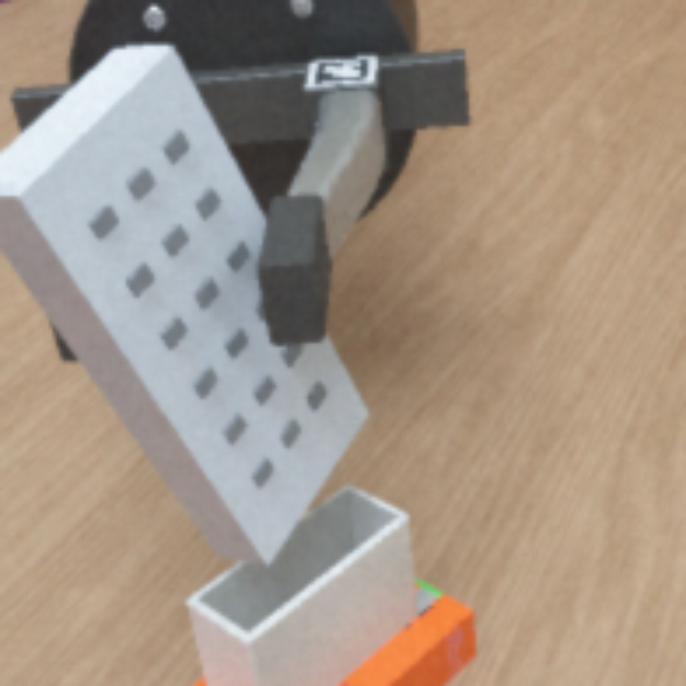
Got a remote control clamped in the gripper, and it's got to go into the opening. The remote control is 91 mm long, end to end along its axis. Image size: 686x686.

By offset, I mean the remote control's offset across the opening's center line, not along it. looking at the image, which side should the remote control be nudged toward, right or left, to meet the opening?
left

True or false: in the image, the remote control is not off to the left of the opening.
True

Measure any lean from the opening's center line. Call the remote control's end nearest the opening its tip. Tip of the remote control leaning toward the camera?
No

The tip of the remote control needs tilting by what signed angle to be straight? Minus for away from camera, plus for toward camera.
+4°

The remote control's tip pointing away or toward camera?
away

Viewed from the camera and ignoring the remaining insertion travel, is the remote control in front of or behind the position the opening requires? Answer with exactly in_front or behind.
behind

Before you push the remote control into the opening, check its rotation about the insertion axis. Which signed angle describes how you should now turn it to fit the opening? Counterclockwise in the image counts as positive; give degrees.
-11°

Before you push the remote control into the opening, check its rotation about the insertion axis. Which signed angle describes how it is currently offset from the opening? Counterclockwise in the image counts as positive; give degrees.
+11°

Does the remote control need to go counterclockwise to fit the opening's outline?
No

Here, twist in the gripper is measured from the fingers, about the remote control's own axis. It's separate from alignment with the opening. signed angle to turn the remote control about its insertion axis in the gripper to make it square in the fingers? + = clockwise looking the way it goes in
-30°

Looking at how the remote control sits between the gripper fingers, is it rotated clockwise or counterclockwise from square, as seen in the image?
Clockwise

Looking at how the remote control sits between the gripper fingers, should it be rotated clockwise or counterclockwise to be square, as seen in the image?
Counterclockwise

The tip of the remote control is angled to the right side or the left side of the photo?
It is angled to the right side.

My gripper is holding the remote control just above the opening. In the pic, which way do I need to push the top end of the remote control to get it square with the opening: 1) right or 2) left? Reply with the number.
1
